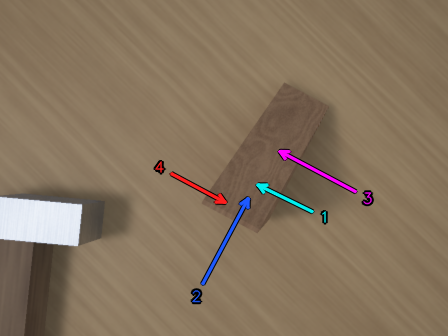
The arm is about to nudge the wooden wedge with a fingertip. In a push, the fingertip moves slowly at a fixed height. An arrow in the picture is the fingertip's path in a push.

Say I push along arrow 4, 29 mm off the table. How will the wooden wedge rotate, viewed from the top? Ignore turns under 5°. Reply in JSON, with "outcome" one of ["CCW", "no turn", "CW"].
{"outcome": "CCW"}
